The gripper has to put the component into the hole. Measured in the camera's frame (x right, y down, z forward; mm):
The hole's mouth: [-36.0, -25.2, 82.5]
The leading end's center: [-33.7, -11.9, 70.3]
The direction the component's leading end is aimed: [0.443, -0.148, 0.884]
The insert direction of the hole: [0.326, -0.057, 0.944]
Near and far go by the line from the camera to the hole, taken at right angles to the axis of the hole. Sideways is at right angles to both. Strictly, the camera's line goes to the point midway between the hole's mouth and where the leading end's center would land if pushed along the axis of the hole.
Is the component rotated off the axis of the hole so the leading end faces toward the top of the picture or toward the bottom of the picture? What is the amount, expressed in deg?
7° up
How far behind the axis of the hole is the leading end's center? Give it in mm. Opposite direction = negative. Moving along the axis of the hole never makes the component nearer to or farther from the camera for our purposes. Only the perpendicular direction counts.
-9
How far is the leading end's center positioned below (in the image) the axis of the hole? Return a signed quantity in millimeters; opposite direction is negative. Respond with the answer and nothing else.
11
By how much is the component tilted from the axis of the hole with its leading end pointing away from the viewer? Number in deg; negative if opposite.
-6
